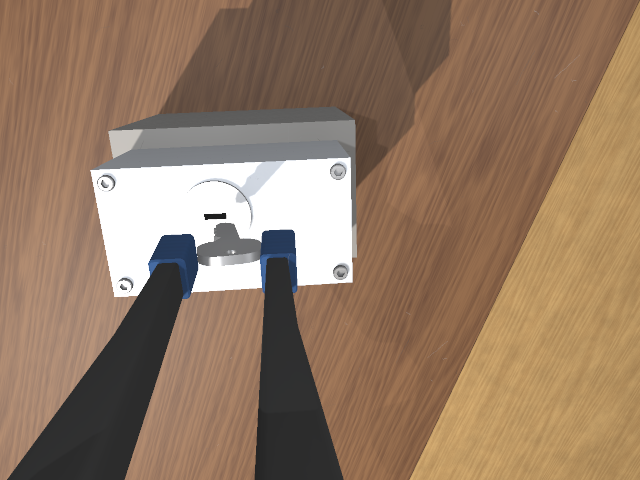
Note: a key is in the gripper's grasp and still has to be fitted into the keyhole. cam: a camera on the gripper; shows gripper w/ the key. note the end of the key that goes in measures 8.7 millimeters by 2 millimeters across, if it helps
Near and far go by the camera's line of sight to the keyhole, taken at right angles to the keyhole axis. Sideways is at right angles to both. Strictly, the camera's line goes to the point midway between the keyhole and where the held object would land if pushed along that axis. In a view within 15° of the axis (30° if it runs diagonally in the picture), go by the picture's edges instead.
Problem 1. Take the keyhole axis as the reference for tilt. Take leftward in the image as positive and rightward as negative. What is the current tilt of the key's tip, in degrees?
7°
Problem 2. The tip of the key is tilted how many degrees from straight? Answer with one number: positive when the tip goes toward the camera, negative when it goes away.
-9°
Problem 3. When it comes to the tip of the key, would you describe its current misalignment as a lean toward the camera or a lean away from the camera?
Away
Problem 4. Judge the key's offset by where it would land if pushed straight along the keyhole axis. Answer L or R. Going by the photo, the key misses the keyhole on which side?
R
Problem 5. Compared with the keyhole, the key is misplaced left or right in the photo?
Right
